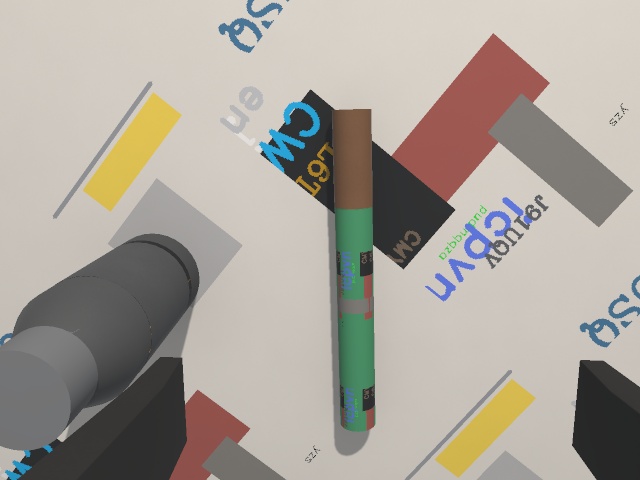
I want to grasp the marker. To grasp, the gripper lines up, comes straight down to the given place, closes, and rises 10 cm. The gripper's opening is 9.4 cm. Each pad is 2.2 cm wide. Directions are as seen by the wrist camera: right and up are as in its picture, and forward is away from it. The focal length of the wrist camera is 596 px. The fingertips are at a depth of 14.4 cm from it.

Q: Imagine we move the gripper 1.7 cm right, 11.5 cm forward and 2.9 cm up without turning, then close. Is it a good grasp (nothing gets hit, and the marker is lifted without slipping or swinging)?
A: Yes.

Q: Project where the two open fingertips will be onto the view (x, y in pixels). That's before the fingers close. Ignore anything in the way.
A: (282, 263) and (499, 264)

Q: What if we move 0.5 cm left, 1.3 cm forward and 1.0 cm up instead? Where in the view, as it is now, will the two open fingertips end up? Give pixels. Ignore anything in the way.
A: (178, 349) and (536, 351)
